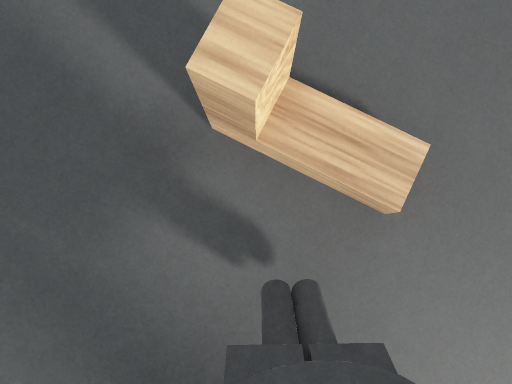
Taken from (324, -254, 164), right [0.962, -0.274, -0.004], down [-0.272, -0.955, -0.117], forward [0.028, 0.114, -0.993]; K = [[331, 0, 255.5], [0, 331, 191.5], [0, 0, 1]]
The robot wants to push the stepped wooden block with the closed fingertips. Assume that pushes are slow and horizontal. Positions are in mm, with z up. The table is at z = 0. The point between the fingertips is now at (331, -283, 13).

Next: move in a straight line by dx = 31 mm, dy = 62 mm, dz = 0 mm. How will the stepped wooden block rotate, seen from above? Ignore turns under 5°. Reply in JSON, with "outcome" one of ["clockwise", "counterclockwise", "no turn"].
{"outcome": "counterclockwise"}

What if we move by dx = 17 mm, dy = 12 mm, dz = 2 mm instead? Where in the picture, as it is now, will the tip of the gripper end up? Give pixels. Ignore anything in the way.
(319, 254)
